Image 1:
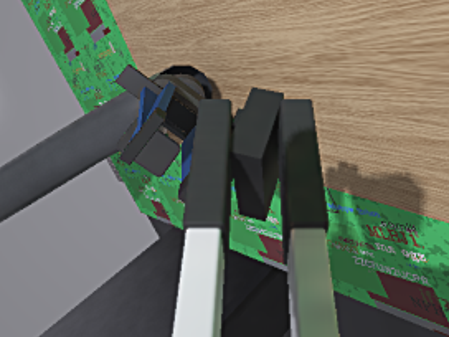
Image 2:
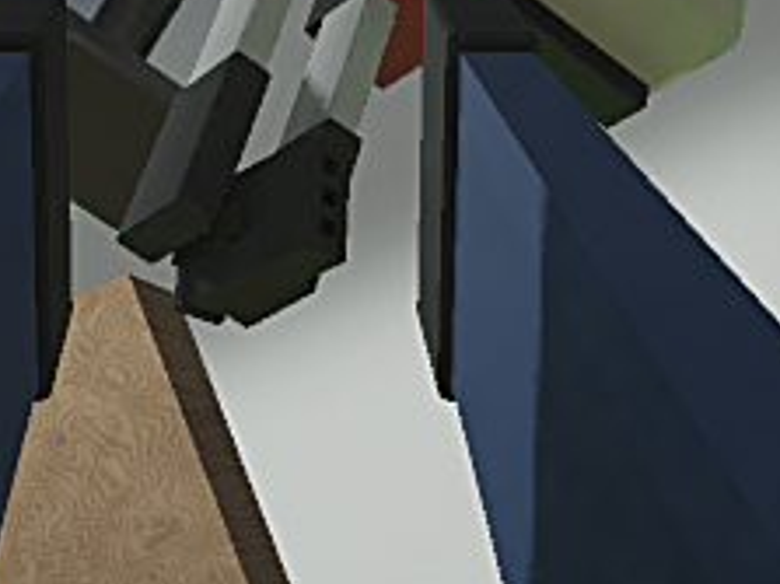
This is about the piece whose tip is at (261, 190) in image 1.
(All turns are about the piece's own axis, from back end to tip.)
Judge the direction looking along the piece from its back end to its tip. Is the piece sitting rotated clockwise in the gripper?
Yes
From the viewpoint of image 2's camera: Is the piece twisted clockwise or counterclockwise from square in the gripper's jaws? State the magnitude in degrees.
Counterclockwise, 17.1 degrees
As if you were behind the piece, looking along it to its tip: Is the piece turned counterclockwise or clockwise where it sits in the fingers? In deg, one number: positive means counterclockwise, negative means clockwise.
-17.1
